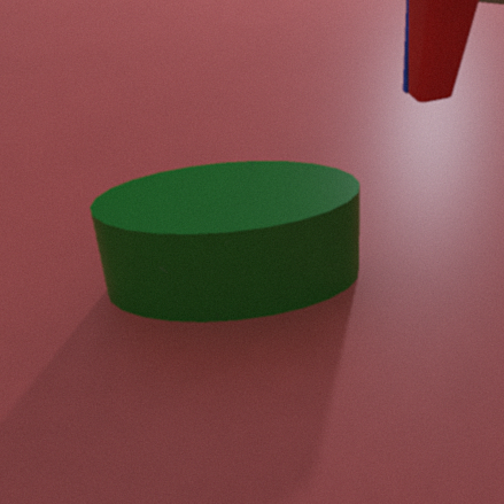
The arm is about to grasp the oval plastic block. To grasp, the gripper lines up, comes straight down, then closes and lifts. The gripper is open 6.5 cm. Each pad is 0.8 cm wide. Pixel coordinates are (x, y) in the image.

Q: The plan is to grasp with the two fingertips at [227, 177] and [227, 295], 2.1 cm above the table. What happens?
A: It's held firmly, and lifts cleanly.
